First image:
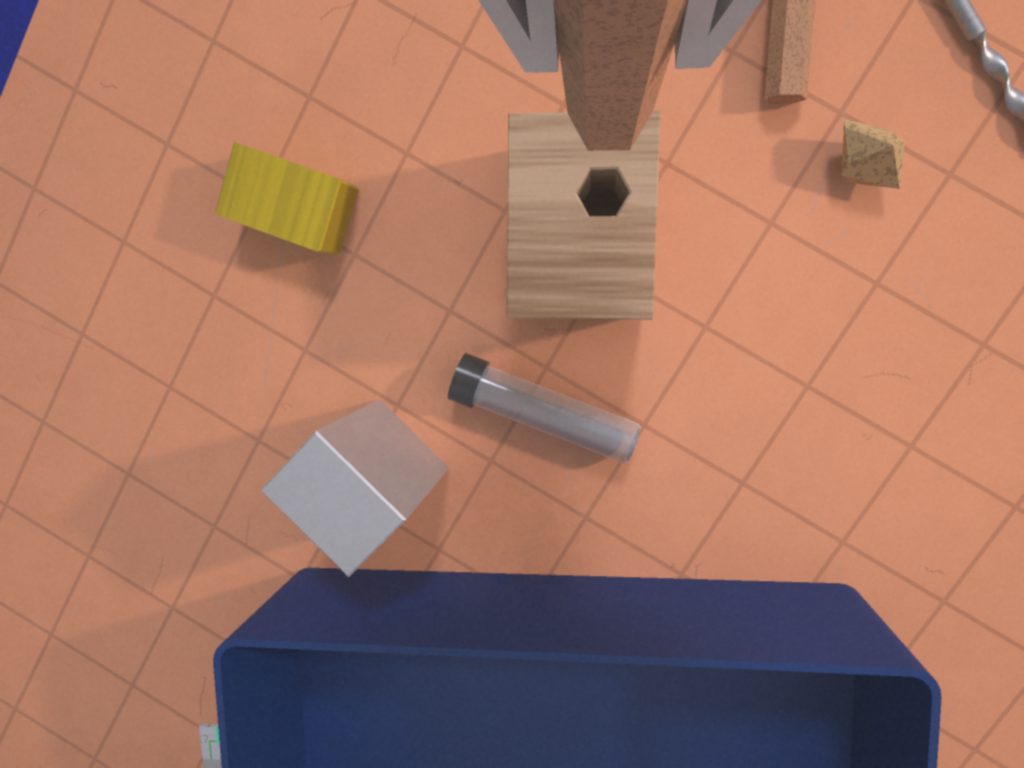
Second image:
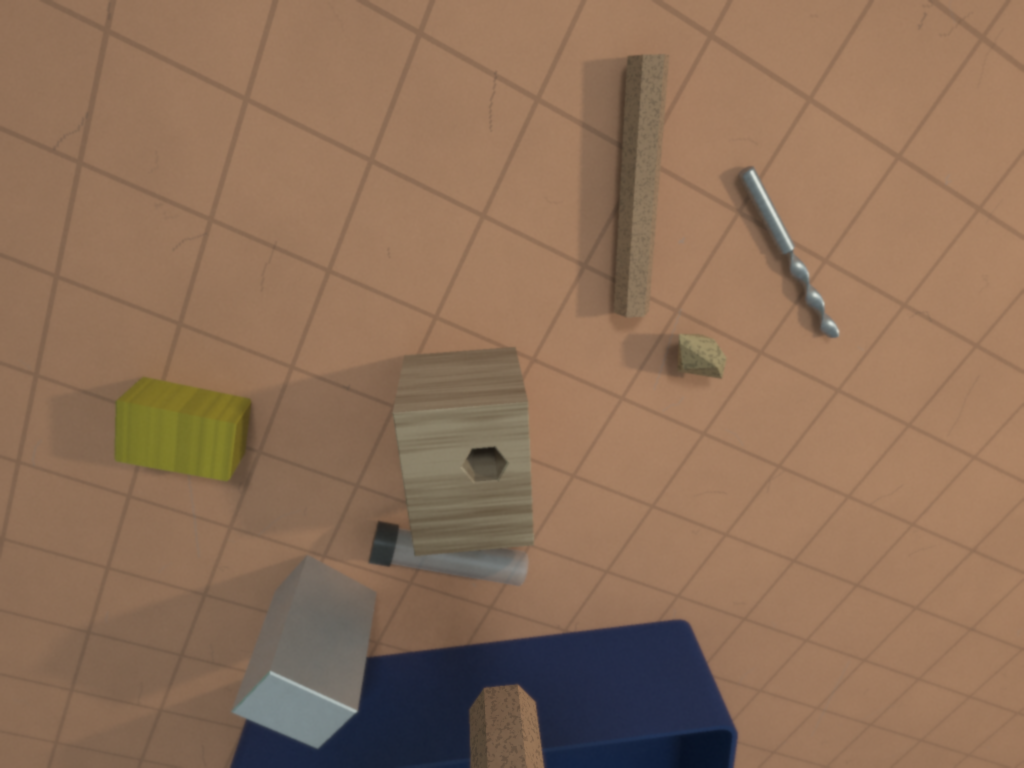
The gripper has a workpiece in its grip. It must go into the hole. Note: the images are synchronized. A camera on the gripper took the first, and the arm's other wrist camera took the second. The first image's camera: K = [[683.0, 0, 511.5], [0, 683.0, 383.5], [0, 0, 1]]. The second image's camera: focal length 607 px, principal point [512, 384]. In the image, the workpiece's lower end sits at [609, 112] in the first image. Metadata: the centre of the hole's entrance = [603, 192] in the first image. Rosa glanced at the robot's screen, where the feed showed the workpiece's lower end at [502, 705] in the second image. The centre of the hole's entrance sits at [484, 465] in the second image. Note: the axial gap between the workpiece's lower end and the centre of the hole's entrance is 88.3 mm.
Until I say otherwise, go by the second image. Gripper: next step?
It's lined up and straight, so push it straight in.
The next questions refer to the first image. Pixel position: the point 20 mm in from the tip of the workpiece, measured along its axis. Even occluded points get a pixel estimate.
[613, 71]
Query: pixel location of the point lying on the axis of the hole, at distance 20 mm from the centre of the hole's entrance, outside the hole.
[603, 181]
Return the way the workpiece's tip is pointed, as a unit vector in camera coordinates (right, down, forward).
[0.12, -0.13, 0.99]
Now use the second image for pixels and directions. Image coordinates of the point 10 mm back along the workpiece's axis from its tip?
[506, 754]
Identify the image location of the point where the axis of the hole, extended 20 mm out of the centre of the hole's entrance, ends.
[487, 501]
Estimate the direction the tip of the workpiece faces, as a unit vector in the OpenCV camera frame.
[-0.08, -0.42, 0.90]
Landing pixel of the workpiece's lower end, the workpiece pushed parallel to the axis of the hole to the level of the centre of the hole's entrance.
[484, 465]
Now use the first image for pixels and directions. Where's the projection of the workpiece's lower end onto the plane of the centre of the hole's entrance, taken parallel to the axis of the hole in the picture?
[603, 192]
